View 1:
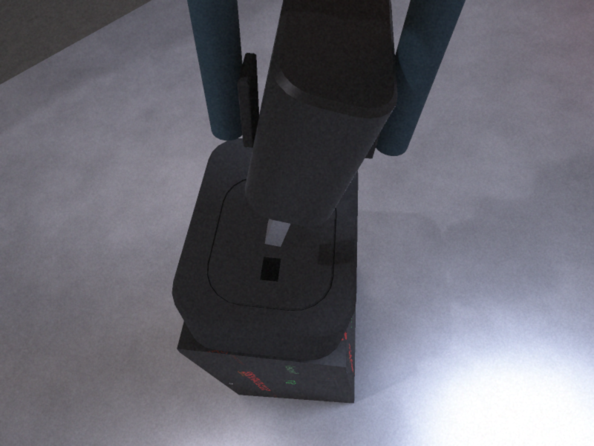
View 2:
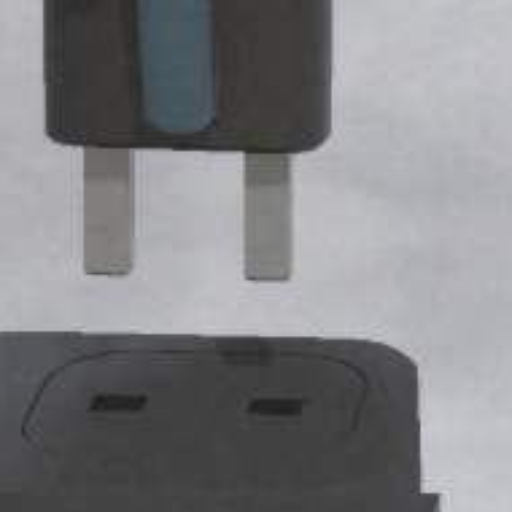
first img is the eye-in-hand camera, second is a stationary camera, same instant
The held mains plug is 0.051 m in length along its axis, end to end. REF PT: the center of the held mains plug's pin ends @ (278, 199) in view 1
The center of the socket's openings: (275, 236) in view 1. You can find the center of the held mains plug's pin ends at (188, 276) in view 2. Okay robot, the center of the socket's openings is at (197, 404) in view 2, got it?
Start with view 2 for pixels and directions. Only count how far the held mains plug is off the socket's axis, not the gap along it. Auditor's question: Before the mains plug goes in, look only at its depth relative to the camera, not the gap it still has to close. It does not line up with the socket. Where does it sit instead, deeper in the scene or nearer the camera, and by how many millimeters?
Deeper in the scene, 1.0 mm
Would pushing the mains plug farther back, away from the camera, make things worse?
Yes
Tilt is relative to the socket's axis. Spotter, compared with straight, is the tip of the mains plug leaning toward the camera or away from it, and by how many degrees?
Toward the camera, 11°
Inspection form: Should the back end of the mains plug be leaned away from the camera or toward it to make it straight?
The back end should be leaned 11° toward the camera.
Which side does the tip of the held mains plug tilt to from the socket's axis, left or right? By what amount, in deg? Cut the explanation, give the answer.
3 deg left
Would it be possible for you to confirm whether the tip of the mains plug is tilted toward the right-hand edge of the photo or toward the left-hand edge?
It is tilted toward the left-hand edge.
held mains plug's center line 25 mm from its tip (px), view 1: (301, 135)
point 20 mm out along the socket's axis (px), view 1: (275, 197)
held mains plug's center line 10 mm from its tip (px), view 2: (188, 204)
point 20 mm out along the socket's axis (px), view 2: (189, 272)
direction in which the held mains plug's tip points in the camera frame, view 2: [-0.03, 0.98, 0.22]
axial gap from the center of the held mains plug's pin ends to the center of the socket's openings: 19.0 mm
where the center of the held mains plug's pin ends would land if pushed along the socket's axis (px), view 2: (196, 402)
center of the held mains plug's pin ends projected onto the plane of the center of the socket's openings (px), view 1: (278, 236)
